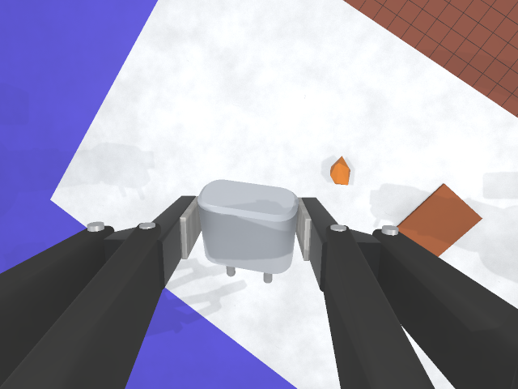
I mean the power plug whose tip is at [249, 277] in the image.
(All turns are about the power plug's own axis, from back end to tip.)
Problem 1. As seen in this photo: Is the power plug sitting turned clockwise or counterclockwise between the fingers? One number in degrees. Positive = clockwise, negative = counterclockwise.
12
